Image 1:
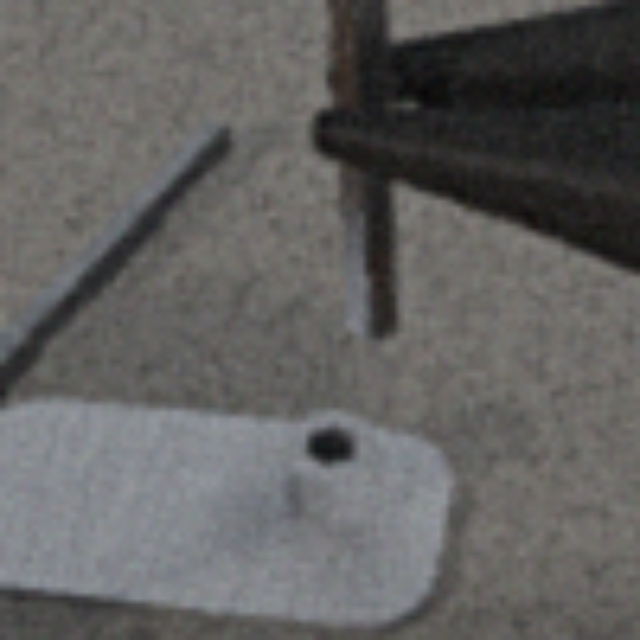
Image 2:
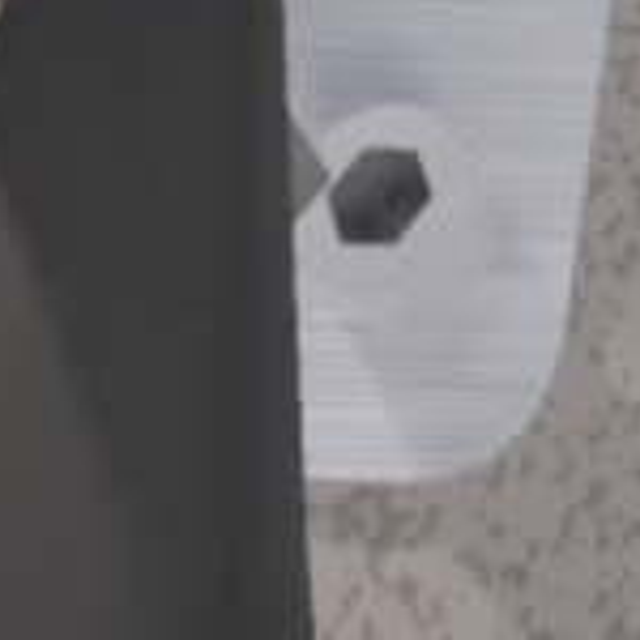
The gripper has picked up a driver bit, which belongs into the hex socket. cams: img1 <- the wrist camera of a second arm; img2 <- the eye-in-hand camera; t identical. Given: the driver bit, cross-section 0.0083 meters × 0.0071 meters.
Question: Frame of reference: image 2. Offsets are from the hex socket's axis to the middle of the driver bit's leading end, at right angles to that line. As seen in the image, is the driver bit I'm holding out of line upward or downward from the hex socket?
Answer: downward

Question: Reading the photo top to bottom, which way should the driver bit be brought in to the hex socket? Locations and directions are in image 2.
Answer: Toward the top

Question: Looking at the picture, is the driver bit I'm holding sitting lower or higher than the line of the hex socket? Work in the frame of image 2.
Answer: lower
